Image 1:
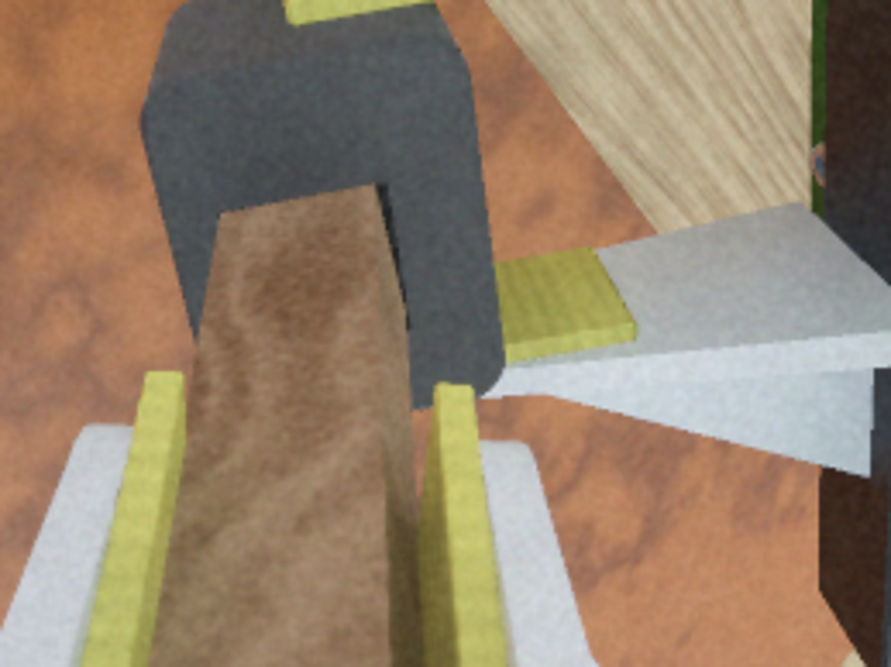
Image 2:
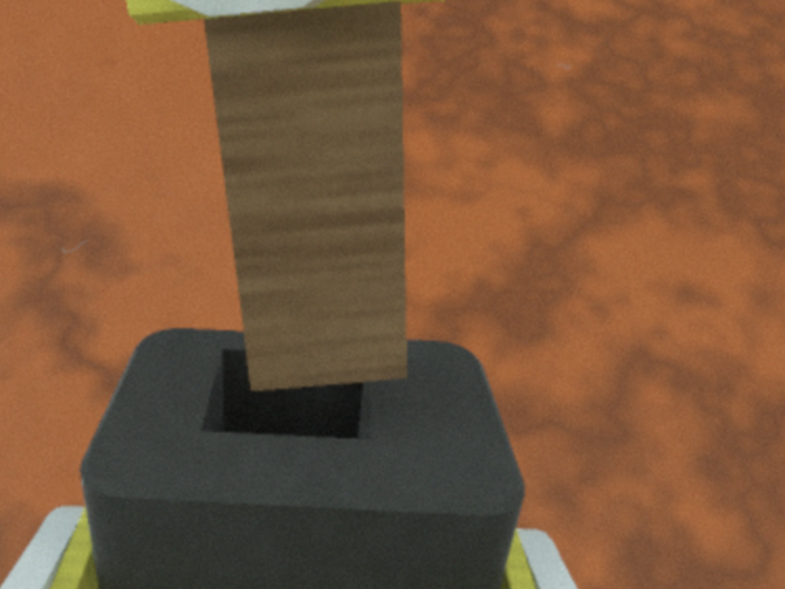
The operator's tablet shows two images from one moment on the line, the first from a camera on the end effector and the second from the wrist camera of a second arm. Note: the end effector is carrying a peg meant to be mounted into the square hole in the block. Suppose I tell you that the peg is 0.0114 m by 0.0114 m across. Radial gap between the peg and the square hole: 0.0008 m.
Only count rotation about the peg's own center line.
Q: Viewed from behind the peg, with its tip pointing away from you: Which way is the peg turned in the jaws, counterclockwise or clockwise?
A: counterclockwise

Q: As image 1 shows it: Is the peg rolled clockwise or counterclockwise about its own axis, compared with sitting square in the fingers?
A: counterclockwise
